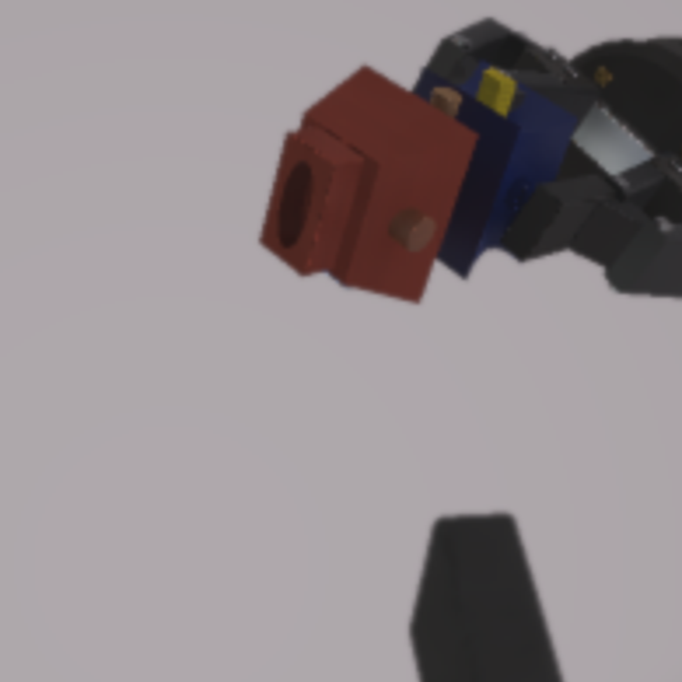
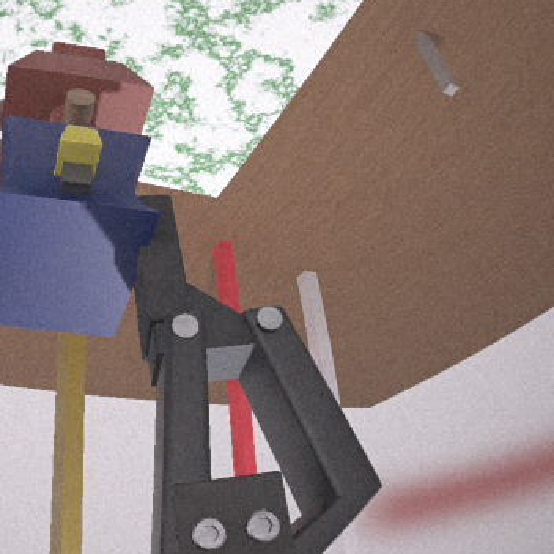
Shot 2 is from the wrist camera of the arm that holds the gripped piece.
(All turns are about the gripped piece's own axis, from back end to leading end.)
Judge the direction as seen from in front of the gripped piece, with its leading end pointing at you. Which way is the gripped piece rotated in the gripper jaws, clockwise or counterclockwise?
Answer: counterclockwise

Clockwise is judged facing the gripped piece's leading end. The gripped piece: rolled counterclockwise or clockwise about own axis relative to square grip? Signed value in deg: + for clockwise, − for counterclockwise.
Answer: -12
